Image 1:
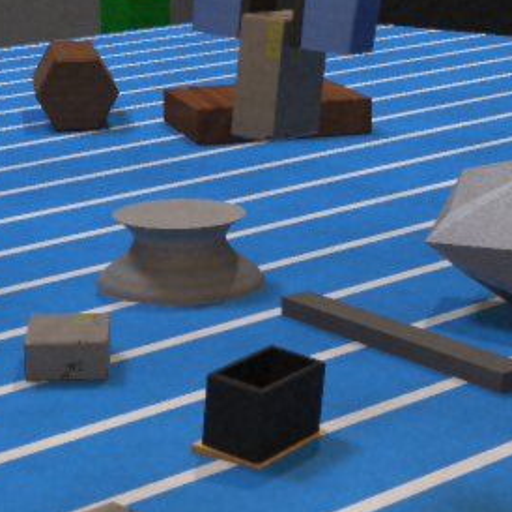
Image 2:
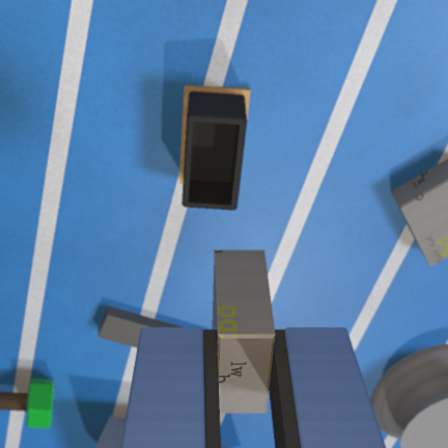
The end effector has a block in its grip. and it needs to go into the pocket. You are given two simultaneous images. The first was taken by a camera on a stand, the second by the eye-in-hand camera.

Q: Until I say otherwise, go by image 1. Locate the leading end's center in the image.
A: [275, 134]

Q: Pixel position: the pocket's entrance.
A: [267, 367]

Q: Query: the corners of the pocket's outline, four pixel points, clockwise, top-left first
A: [216, 373], [272, 347], [317, 361], [261, 388]

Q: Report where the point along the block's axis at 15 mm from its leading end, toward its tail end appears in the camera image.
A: [283, 53]

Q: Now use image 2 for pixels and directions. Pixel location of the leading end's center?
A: [236, 289]

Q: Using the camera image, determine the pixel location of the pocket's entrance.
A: [213, 165]

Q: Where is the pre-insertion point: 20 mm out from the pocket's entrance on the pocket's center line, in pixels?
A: [213, 208]

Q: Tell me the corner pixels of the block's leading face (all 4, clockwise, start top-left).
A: [216, 250], [261, 250], [255, 324], [214, 324]

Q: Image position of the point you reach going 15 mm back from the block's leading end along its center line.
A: [241, 346]

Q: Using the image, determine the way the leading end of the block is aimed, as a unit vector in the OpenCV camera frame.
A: [0.00, -0.70, 0.71]

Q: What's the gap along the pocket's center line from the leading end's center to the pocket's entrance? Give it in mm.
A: 43 mm

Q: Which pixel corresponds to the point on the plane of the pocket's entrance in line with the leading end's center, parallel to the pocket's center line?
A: [232, 179]

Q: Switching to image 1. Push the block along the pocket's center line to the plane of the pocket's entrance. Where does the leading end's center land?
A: [256, 356]

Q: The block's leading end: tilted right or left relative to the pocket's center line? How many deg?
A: 1 degree left

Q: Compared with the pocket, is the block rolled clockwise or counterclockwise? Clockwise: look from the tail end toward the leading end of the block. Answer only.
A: counterclockwise

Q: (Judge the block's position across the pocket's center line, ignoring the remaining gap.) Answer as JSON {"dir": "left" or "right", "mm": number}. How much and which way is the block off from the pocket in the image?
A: {"dir": "left", "mm": 2}

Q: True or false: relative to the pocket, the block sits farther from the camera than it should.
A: True

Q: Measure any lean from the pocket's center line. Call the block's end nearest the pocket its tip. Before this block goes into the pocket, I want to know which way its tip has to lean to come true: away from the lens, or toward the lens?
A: Away from the lens

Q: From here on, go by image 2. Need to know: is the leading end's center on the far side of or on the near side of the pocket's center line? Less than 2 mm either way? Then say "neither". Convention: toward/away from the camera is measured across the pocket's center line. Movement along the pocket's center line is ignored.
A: far side

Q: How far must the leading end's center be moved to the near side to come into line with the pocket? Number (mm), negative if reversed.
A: 4
